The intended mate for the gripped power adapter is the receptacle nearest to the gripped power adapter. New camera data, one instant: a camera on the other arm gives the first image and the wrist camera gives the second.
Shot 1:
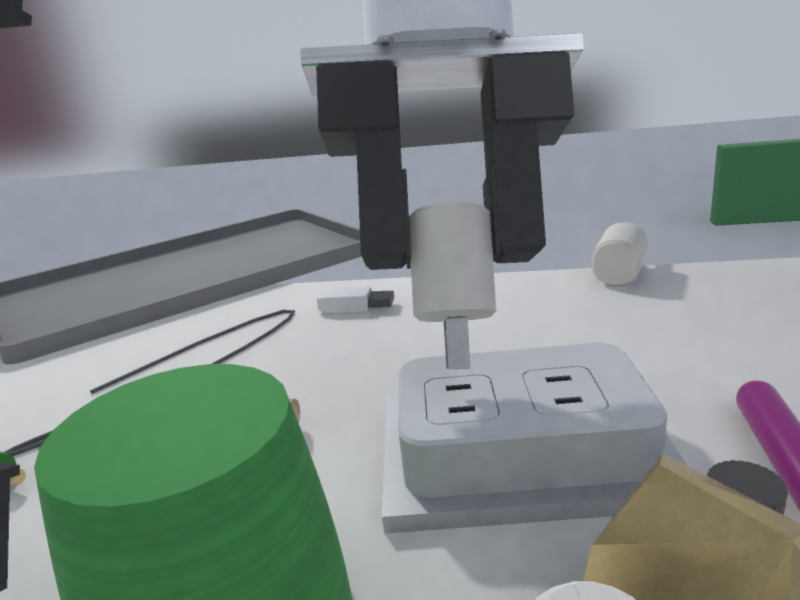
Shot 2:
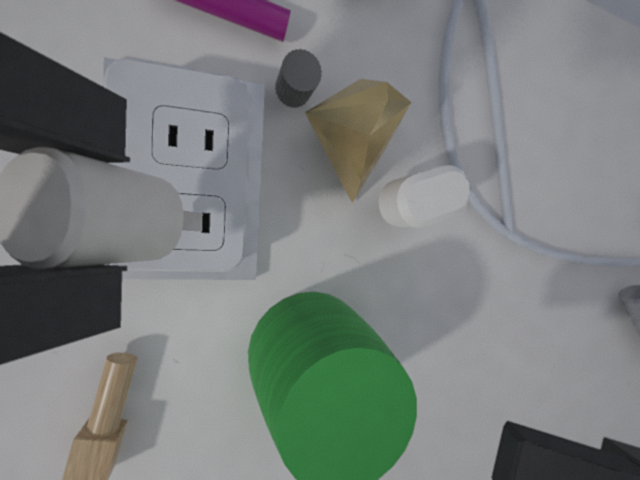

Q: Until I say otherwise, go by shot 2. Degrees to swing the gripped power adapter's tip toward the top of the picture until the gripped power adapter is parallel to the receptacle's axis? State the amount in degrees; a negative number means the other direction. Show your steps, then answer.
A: Tip at (184, 222)
30 mm back along its center line: (110, 214)
If it were straight, that would be at (169, 222)
The difference has a component of 7.6 px toward the top of the picture
At about 3.86 px/mm, that's 7.6 / 3.86 = 2.0 mm
Its tail end leans asin(2.0 / 30) = 4° that way, so its tip points toward the bottom of the picture
So: 4
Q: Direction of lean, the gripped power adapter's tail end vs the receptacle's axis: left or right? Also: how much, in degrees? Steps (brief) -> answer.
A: Tip at (184, 222)
30 mm back along its center line: (110, 214)
If it were straight, that would be at (169, 222)
The difference has a component of 62.2 px left
At about 4.29 px/mm, that's 62.2 / 4.29 = 14.5 mm
Its tail end leans asin(14.5 / 30) = 29° that way, so its tip points right
So: left, 29°
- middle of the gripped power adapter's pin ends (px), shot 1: (457, 369)
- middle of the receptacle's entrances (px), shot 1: (460, 397)
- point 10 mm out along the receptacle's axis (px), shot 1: (458, 369)
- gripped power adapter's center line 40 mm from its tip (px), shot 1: (450, 238)
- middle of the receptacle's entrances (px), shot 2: (188, 222)
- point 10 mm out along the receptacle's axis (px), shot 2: (184, 222)
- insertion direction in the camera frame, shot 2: [-0.27, -0.06, 0.96]
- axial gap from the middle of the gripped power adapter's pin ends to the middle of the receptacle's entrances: 10.1 mm
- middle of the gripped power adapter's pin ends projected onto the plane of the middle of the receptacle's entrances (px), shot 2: (188, 222)
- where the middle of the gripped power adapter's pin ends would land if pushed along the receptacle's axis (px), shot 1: (460, 397)
